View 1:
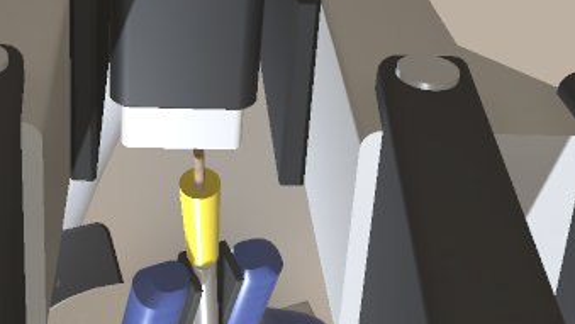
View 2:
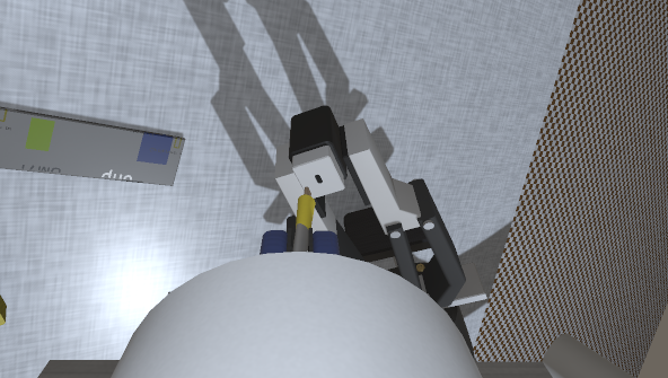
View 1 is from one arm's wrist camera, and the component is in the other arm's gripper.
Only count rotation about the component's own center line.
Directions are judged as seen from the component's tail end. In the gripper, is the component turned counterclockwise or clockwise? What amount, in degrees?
Counterclockwise, 22.0°
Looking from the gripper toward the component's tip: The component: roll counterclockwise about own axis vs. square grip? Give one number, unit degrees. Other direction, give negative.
22.0
